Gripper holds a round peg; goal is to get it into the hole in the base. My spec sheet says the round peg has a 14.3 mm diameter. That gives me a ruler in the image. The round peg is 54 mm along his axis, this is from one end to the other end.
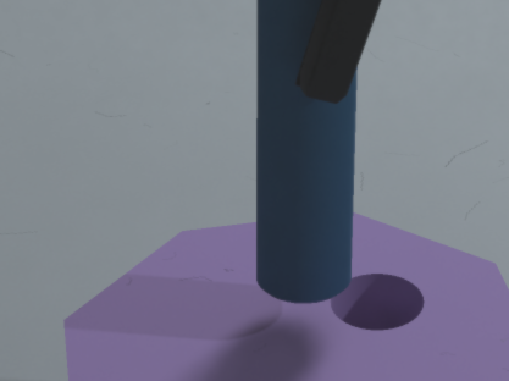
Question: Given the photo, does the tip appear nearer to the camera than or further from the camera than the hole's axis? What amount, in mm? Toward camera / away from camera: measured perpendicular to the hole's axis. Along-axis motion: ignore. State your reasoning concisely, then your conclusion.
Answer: Tip at [303, 281], hole at [377, 301]
Gap along the axis ≈ 6.2 mm
Pushed straight in, it lands at [304, 315]
Its miss has a component of 13.1 px nearer to the camera
Scale that way ≈ 3.95 px/mm
Offset = 13.1 / 3.95 = 3.3 mm
Final answer: nearer, 3.3 mm
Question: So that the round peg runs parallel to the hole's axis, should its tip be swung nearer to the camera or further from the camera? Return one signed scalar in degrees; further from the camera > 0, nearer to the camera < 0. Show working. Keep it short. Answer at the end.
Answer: If it were straight, the round peg would be seen about 54° from end-on
It's seen about 60° from end-on
Its upper end leans 60 - 54 = 6° further from the camera, so its tip points nearer to the camera
Final answer: 6
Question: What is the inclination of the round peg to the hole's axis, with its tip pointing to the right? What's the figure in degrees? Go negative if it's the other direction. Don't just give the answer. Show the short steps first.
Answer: Tip at [303, 281]
30 mm back along its center line: [306, 99]
If it were straight, that would be at [301, 109]
The difference has a component of 5.1 px to the right
At about 7.02 px/mm, that's 5.1 / 7.02 = 0.7 mm
Its upper end leans asin(0.7 / 30) = 1° that way, so its tip points to the left
Final answer: -1
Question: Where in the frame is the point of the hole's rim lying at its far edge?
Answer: [376, 273]
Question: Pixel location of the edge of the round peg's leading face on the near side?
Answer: [302, 303]
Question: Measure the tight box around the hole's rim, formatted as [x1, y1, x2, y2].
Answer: [330, 273, 423, 330]
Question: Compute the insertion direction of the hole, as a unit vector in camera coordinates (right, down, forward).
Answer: [-0.03, 0.88, 0.47]
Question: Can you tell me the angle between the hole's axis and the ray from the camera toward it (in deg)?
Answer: 53°
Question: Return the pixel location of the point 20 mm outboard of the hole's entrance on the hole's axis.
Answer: [378, 192]
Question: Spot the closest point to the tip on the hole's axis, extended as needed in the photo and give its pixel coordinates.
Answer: [377, 268]
